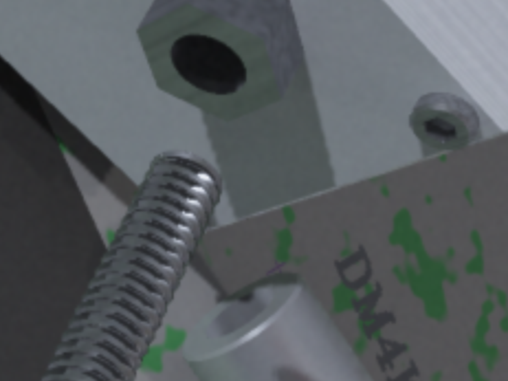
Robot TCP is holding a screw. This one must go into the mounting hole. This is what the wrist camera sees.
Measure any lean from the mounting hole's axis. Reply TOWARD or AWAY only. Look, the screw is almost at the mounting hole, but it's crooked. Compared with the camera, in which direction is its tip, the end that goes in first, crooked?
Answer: AWAY

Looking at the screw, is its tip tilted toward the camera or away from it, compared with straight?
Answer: away

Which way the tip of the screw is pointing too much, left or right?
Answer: It points too much to the left.

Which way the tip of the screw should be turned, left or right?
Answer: It should be turned to the right.

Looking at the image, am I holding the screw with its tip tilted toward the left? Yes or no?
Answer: Yes

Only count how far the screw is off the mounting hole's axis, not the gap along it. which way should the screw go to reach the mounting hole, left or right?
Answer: left

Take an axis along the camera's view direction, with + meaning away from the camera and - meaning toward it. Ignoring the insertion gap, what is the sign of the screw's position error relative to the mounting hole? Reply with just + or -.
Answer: +
